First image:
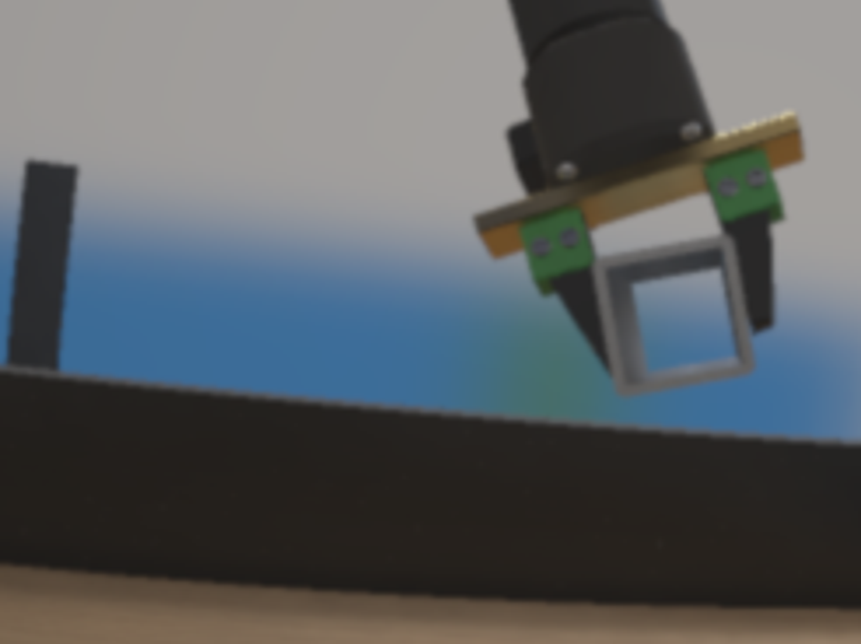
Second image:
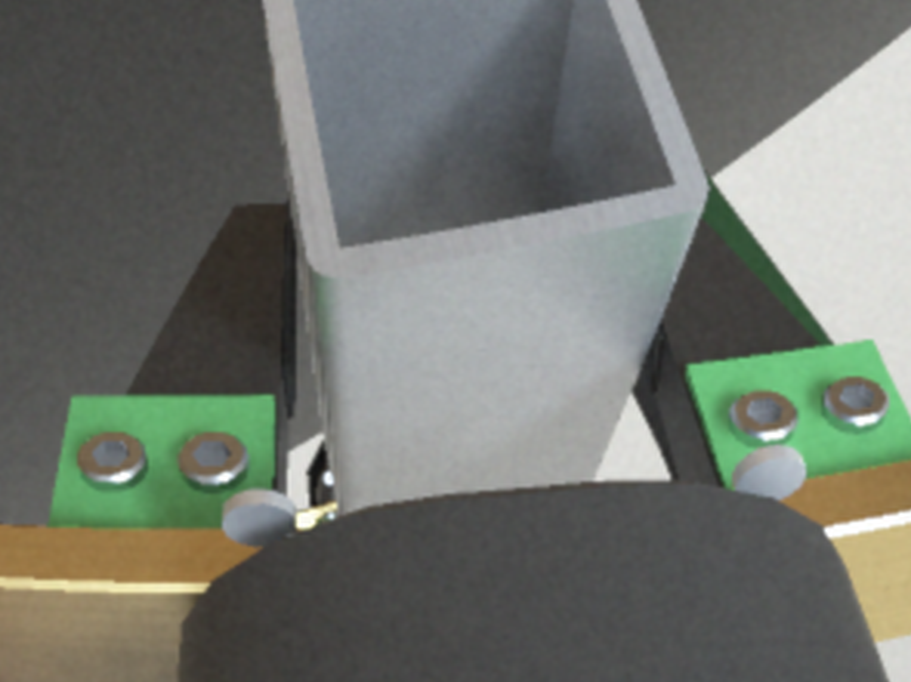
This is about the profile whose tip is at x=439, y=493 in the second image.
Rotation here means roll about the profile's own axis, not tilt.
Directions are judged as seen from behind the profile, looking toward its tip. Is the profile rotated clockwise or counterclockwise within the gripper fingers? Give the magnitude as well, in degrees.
8° counterclockwise

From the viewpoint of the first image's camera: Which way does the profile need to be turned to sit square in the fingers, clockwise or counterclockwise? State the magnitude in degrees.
8° counterclockwise

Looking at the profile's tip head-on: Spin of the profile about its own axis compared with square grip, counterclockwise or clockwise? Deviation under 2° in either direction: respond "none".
clockwise

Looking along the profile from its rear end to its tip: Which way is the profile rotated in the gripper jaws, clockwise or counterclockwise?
counterclockwise
